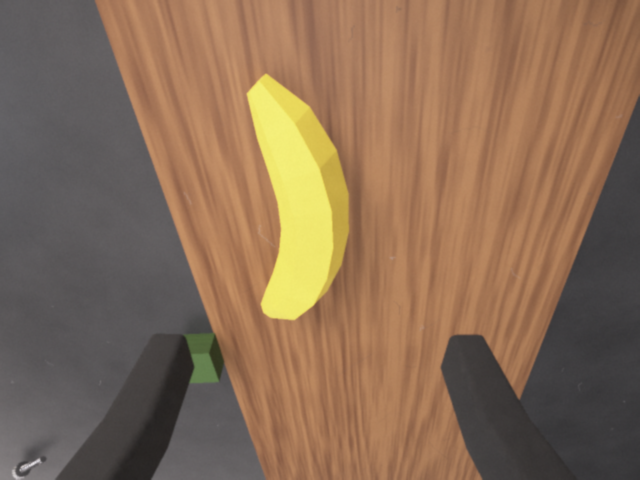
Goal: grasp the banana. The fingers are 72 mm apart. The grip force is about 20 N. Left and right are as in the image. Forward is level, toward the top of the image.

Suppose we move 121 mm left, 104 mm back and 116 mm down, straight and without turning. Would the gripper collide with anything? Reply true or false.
true

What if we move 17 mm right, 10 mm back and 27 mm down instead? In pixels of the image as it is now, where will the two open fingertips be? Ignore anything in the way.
[265, 309] and [466, 310]

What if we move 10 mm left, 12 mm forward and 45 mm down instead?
[190, 230] and [388, 231]

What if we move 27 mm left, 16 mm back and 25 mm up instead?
[68, 477] and [355, 478]

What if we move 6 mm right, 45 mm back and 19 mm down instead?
[241, 386] and [424, 386]

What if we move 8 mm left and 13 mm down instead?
[177, 319] and [408, 319]

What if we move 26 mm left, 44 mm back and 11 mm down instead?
[152, 405] and [344, 405]

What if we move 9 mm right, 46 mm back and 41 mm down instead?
[258, 344] and [420, 345]
